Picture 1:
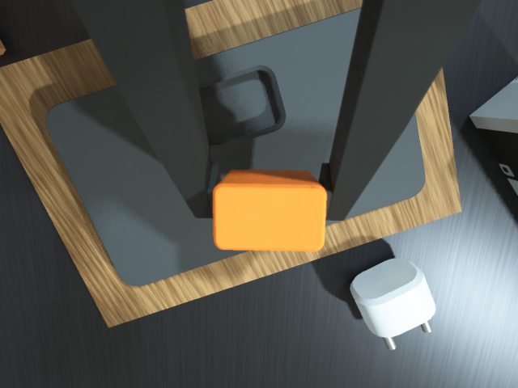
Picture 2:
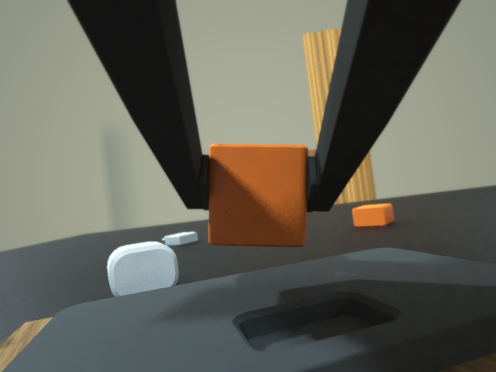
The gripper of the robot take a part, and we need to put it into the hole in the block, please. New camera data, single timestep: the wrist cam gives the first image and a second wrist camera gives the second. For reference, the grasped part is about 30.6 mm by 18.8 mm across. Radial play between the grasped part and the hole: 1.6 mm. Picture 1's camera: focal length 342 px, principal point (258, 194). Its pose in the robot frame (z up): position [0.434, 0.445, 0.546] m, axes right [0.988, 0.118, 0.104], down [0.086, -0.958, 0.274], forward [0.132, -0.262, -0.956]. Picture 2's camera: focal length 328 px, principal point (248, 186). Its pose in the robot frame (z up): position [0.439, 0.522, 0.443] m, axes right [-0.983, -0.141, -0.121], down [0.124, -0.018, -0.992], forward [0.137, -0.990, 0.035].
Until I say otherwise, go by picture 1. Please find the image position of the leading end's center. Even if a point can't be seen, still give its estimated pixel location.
(269, 195)

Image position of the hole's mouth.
(234, 109)

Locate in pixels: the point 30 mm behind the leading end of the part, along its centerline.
(269, 217)

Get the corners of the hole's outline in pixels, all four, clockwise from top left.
(180, 94), (268, 66), (285, 124), (201, 151)

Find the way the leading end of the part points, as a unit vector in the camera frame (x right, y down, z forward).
[0.03, -0.20, 0.98]

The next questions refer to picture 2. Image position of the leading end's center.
(257, 240)

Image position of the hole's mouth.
(312, 315)

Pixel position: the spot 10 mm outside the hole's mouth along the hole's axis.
(307, 274)

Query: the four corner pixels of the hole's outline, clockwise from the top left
(234, 316), (348, 291), (403, 314), (260, 352)

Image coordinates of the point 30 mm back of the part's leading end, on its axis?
(258, 150)

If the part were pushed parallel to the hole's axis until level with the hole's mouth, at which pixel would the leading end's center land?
(262, 287)

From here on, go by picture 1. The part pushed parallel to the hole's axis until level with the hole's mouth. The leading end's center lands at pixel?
(264, 184)

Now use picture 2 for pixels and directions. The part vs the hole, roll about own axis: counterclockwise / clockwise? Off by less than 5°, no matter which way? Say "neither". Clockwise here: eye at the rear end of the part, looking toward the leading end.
Clockwise

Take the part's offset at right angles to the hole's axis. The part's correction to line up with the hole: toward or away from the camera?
Toward

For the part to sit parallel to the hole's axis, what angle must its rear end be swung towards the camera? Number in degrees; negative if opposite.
-4

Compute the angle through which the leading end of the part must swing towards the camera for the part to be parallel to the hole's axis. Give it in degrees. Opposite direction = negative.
4

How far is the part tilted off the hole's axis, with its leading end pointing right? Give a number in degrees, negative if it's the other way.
-8

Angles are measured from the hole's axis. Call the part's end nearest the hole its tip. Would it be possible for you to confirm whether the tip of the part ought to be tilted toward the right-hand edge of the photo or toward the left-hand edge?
It ought to be tilted toward the right-hand edge.

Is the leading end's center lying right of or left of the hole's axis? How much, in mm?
Left, 12.8 mm

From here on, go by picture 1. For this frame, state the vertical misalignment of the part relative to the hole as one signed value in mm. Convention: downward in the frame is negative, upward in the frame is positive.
-29.5 mm

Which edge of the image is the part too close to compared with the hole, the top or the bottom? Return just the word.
bottom
